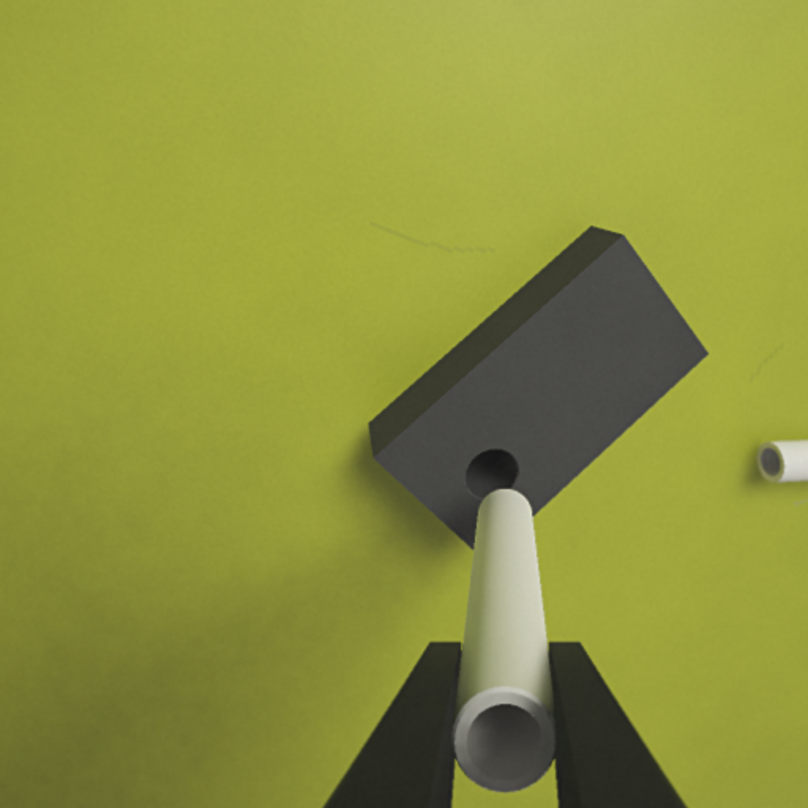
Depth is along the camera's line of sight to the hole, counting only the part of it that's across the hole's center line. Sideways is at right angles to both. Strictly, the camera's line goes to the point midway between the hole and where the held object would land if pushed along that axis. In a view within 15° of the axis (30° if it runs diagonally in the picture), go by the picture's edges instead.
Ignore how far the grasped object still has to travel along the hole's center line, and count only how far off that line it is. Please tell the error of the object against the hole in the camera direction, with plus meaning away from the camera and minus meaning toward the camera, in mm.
+1.9 mm
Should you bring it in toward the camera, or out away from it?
In toward the camera
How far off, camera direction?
1.9 mm too far from the camera.
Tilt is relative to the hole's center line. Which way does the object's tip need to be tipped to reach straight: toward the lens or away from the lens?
Toward the lens, by 18°.
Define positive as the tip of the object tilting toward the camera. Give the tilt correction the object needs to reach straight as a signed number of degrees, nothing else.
18
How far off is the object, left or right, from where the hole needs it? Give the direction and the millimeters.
1.2 mm left
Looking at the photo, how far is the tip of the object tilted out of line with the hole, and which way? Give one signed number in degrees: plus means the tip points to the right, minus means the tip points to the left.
9°
